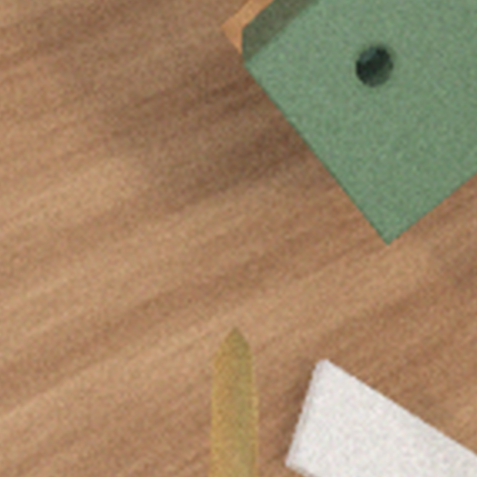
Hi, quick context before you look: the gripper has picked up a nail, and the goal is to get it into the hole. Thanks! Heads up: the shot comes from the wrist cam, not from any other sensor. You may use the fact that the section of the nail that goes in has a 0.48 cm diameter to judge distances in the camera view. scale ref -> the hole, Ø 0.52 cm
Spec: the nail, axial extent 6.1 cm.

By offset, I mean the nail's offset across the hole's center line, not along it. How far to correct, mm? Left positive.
-19.4 mm
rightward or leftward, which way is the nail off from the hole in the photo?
leftward
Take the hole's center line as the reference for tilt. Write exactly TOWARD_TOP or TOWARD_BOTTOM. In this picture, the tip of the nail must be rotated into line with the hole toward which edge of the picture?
TOWARD_BOTTOM
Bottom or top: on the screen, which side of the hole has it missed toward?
bottom
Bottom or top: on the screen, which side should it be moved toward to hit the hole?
top
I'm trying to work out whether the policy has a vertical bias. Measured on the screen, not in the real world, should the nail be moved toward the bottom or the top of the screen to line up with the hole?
Top
